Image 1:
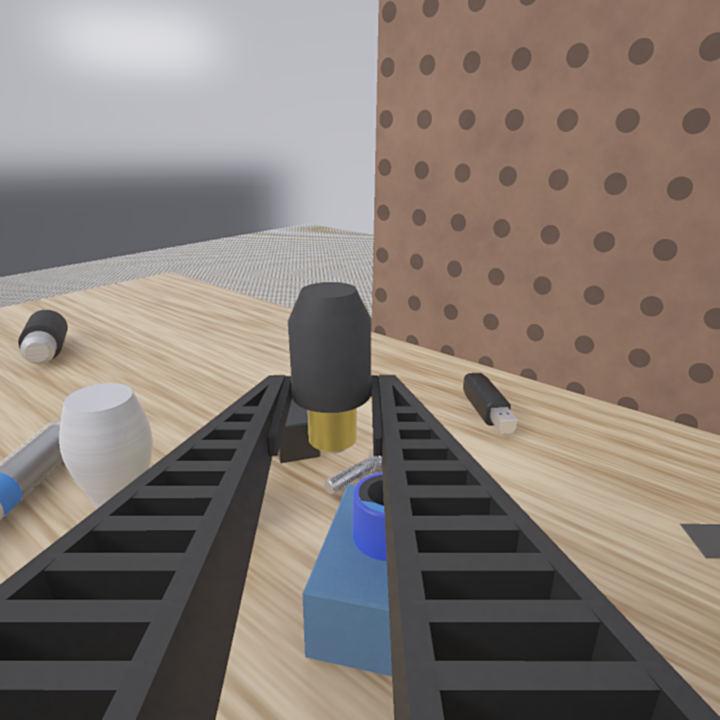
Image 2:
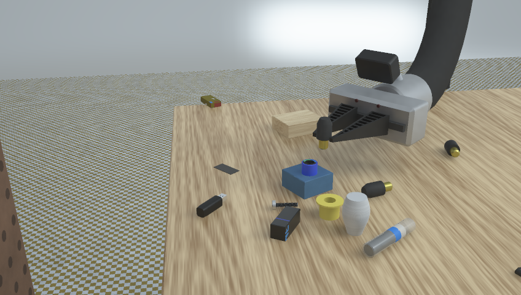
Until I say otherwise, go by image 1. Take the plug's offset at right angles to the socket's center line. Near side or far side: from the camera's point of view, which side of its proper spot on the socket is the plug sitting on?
Near side
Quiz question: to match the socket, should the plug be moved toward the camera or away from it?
Away from it
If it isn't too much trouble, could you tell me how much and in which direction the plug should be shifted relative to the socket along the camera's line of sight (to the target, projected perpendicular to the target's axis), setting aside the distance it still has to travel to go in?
7.7 mm away from the camera
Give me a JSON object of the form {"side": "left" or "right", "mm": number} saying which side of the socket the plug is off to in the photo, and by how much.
{"side": "left", "mm": 14.8}
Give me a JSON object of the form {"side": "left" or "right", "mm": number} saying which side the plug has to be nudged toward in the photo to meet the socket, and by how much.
{"side": "right", "mm": 14.8}
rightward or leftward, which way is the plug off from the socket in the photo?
leftward
